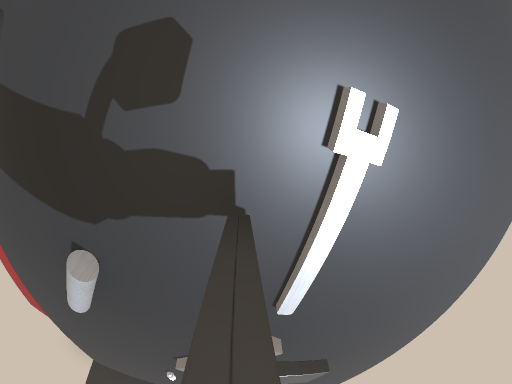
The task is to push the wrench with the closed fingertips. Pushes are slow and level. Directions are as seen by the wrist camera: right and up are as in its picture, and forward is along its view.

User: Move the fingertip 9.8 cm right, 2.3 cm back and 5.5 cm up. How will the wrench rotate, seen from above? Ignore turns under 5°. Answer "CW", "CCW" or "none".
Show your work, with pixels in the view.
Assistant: The push goes from (239, 217) to (411, 119).
In the view, it goes mostly right.
The center of mass is at (327, 227).
The push's line passes above the center of mass.
Pushing right, above the center of mass, turns it clockwise.
Answer: CW
